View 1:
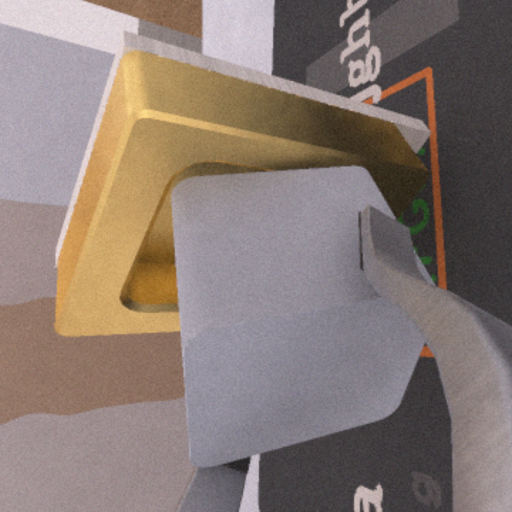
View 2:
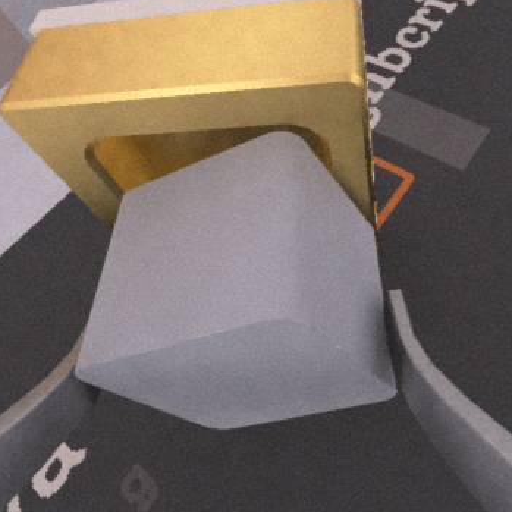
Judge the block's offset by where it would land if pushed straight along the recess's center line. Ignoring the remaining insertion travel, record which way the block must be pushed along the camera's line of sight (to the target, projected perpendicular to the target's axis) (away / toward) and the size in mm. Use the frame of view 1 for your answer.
Away, 5 mm
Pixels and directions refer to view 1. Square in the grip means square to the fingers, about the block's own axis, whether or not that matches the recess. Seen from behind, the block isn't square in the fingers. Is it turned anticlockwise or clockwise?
anticlockwise
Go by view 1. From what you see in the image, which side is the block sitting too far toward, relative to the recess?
The right
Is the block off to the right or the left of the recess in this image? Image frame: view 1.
The right
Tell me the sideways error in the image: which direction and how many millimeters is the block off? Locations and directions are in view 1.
Right, 7 mm
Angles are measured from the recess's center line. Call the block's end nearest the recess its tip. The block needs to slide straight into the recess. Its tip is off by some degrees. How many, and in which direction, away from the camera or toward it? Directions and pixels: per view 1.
6 degrees, away from the camera.
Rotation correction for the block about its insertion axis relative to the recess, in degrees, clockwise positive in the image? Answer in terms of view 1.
+20
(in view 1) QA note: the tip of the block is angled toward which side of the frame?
Right
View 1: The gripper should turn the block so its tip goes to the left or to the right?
So the tip goes to the left.
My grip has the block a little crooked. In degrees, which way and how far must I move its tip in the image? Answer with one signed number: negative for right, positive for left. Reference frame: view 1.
2°
